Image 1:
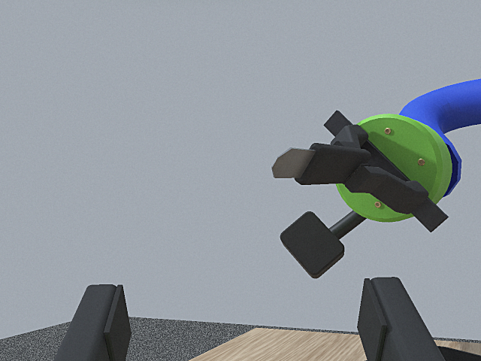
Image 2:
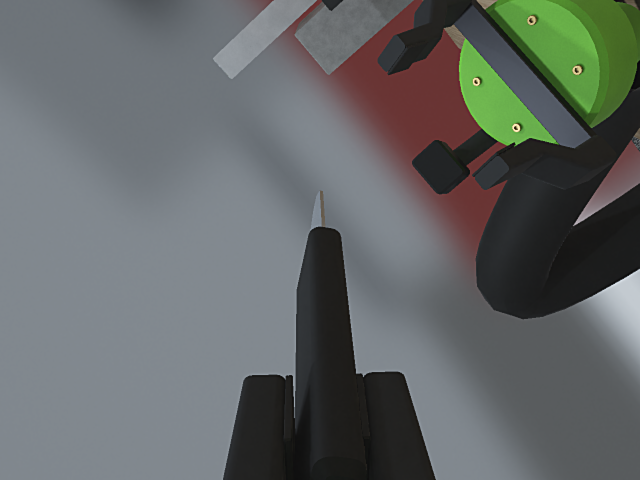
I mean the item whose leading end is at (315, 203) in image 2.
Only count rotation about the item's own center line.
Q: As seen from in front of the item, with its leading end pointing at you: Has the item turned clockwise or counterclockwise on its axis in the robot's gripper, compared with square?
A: counterclockwise
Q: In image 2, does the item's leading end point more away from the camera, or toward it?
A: away
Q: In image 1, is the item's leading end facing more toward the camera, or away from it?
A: toward
